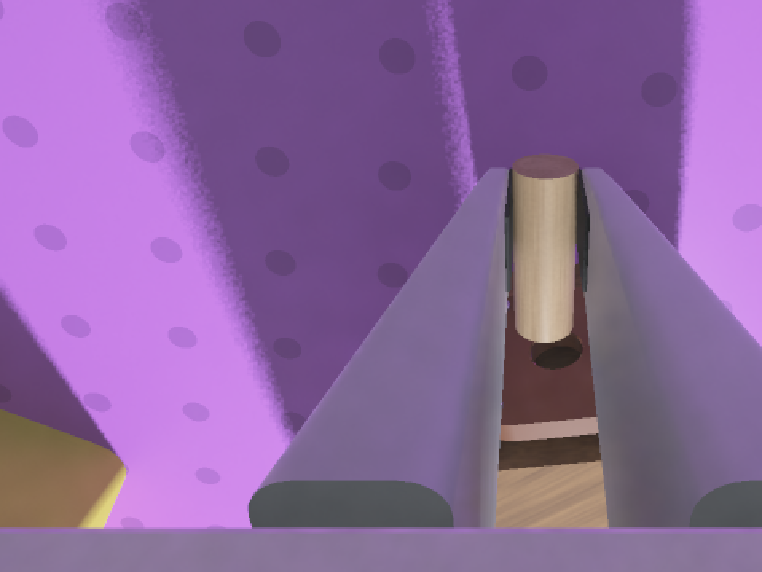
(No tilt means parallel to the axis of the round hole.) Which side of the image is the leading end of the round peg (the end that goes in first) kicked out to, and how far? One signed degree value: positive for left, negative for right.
9°
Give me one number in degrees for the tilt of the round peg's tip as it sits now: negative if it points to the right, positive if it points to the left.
+9°
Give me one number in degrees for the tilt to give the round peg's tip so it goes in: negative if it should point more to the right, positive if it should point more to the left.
-9°
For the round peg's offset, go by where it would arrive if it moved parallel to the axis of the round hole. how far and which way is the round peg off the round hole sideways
1.7 mm left
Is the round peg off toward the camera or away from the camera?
toward the camera
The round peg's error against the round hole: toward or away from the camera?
Toward
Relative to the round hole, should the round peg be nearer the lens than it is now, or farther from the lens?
Farther
